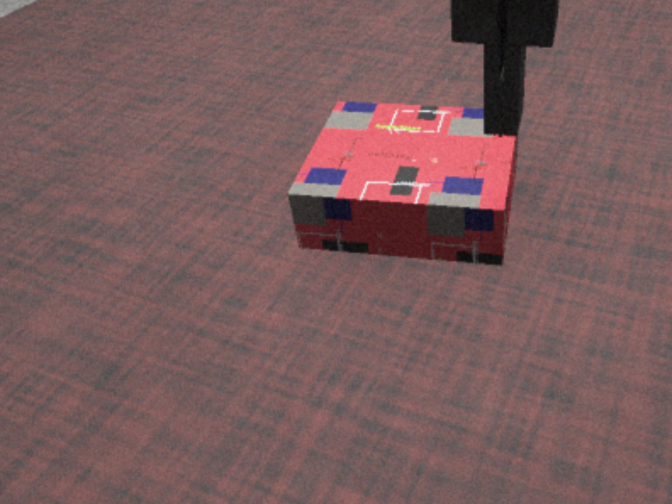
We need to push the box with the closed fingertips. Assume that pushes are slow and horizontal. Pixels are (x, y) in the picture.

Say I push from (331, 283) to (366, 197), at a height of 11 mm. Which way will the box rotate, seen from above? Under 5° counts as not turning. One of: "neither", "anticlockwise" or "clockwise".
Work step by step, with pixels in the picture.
In the picture, it goes mostly up.
The center of mass is at (413, 176). Projected to the push's height, it's at (414, 183).
The push's line passes left of the center of mass.
Pushing up, left of the center of mass, turns it clockwise.
Answer: clockwise
